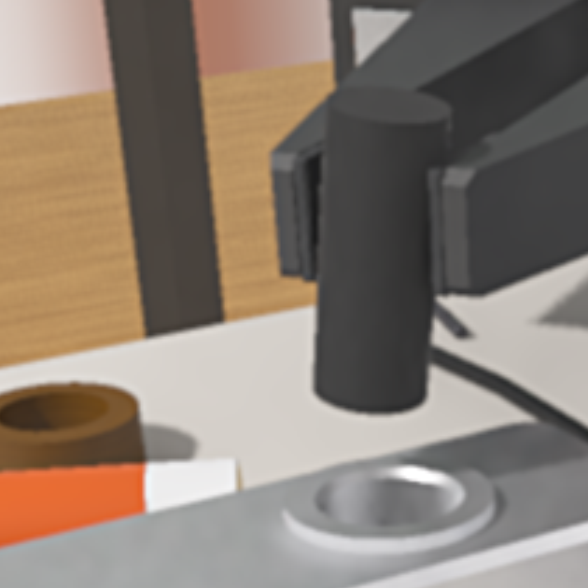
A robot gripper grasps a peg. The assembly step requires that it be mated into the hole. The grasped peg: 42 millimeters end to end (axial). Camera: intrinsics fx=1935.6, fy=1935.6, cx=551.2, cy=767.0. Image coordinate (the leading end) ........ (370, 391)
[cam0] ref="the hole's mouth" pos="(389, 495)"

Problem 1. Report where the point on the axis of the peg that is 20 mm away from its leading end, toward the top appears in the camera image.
(378, 259)
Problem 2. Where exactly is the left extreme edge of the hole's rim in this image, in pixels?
(322, 499)
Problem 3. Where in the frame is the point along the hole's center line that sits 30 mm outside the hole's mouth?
(376, 294)
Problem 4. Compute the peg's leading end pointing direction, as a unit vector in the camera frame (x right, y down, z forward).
[-0.11, 0.82, 0.55]
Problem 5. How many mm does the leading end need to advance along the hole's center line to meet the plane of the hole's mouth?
12.3 mm
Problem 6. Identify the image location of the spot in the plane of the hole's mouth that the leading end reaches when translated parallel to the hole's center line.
(375, 469)
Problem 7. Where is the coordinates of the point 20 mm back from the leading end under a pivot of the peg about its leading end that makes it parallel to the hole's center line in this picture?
(361, 256)
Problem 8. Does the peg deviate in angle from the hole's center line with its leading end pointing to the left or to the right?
left
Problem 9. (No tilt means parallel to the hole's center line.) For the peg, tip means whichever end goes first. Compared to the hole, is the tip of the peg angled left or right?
Left.
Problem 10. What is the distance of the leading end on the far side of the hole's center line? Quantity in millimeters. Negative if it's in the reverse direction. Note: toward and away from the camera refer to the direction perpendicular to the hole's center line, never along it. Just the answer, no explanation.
10.3
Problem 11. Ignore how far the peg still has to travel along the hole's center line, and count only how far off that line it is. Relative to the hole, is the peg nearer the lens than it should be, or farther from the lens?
Farther
